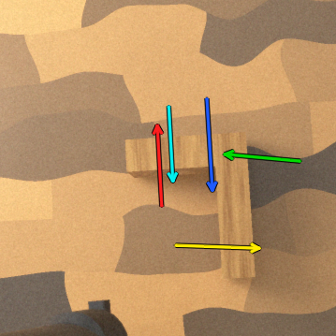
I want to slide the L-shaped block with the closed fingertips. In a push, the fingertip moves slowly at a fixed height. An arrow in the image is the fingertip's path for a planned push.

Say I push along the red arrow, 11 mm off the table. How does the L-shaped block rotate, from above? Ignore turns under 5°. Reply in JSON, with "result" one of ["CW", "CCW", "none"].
{"result": "CW"}

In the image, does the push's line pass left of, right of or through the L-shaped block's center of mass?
Left of it

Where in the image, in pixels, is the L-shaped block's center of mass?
[211, 187]

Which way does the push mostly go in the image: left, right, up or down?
up

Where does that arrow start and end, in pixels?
From [161, 205] to [157, 125]
